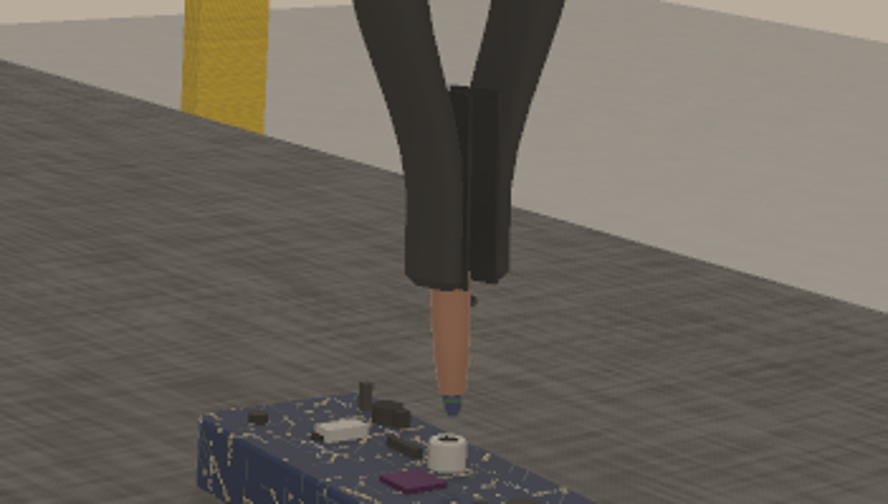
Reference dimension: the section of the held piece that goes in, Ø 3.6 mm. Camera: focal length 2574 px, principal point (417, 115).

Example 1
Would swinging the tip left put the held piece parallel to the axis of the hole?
Yes
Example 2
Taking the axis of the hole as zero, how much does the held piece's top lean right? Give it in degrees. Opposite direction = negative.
-4
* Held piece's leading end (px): (452, 415)
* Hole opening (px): (448, 439)
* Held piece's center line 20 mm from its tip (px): (450, 316)
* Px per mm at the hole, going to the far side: 1.5
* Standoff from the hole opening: 5.6 mm
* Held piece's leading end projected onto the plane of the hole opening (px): (451, 443)
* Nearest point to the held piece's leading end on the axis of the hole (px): (449, 411)
